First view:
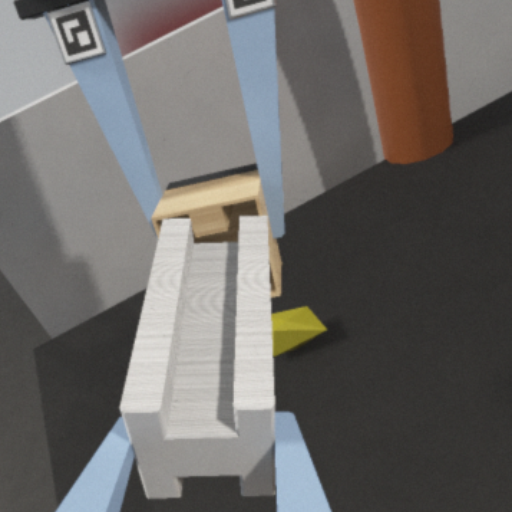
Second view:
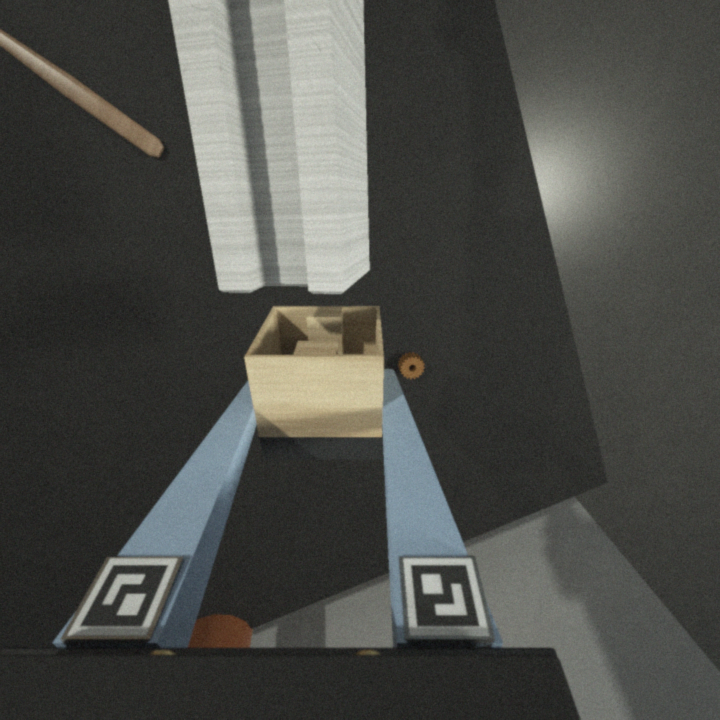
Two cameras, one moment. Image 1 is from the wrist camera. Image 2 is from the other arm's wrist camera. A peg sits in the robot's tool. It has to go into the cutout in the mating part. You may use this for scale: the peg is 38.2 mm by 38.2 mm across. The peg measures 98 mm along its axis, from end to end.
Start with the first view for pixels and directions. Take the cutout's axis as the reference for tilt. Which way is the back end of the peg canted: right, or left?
It's canted right.

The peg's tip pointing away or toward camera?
toward

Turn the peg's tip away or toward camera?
away

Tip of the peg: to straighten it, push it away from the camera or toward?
Away

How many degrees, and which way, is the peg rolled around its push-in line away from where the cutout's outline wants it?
11° clockwise.

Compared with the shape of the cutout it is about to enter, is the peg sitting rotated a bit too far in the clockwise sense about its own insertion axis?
Yes

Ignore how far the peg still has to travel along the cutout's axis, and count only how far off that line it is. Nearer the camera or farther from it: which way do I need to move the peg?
Farther from it.

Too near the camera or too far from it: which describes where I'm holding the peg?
Too near the camera.

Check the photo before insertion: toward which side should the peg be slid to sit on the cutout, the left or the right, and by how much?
The left, 0.7 mm
